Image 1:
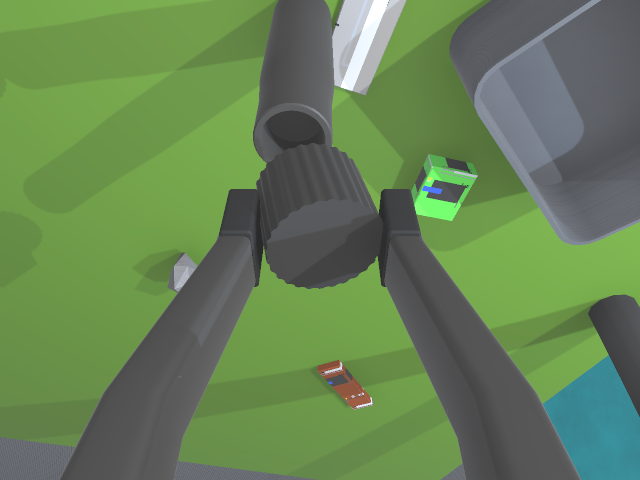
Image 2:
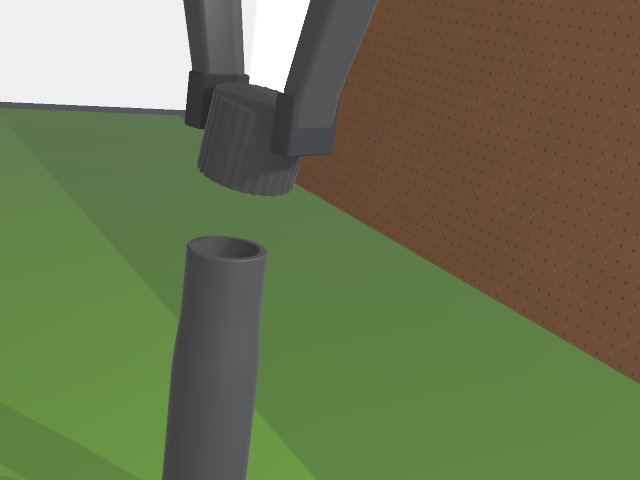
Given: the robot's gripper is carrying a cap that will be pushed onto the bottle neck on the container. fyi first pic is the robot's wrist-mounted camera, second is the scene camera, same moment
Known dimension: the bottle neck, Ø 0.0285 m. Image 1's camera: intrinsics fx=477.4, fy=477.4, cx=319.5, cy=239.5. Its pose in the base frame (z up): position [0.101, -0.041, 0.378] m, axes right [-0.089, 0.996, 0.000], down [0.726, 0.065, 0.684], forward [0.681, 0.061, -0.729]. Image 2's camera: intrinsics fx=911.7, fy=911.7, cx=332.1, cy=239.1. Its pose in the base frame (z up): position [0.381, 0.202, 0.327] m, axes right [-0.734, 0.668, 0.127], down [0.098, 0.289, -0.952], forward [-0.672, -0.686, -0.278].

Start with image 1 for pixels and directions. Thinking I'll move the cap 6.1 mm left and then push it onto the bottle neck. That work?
No. Swing the cap's tail end 12 degrees left, pivoting on its leading end. Then make that move, and guide it straight on.
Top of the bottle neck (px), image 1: (292,140)
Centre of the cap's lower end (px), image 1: (308,189)
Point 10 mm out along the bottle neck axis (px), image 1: (291,156)
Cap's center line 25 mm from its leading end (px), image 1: (325,243)
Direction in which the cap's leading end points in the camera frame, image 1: [-0.20, -0.67, 0.71]
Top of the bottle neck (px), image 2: (227,247)
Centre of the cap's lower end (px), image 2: (245,174)
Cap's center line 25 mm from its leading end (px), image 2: (263,105)
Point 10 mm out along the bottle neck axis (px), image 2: (230,220)
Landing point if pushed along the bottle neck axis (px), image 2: (237,252)
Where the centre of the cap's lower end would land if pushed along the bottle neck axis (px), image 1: (309,142)
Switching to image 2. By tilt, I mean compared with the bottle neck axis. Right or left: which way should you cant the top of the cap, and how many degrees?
Left, 8 degrees
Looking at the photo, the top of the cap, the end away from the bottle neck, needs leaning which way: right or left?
left
